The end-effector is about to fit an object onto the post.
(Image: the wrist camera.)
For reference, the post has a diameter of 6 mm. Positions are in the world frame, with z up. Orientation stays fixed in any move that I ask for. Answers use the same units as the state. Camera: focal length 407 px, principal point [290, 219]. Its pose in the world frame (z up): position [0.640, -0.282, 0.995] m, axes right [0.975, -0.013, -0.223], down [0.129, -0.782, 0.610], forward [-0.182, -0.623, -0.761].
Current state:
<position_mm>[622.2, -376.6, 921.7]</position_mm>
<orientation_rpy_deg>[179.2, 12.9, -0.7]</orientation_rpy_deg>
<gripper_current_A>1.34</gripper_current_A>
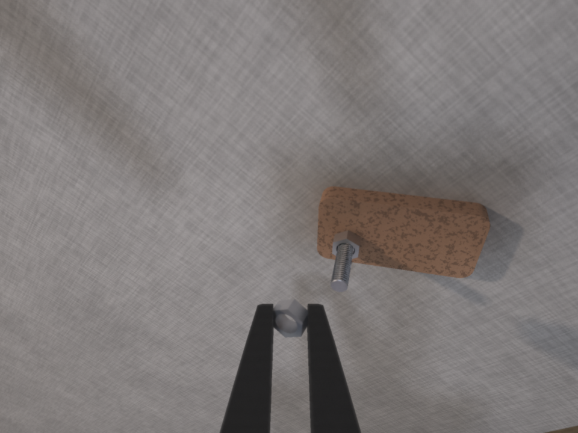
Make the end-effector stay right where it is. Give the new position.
[622.2, -376.6, 921.7]

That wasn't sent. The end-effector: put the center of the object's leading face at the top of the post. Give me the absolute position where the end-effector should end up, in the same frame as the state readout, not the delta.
[633.4, -383.0, 902.9]

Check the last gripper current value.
1.34 A
